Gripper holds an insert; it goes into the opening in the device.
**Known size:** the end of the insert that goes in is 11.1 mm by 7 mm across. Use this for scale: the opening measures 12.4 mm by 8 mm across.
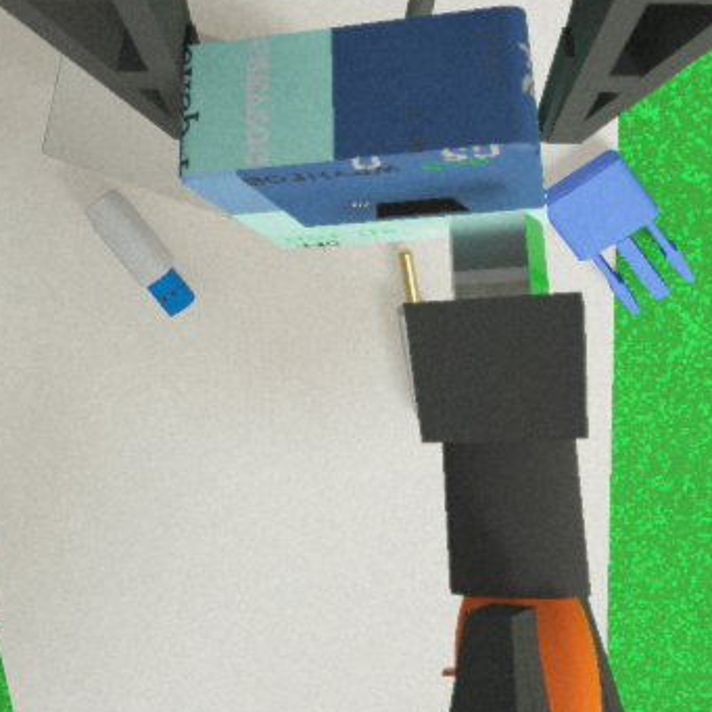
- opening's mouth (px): [418, 208]
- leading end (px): [490, 219]
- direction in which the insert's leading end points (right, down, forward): [-0.03, -0.95, 0.30]
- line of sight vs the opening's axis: 76 degrees
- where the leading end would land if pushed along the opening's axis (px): [488, 183]

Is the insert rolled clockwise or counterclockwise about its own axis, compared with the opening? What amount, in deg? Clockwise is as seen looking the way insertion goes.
counterclockwise, 3 degrees

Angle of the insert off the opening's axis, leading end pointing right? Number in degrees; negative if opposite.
0

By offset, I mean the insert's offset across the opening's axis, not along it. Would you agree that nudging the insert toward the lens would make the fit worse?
Yes

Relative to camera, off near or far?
Near
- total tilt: 0 degrees
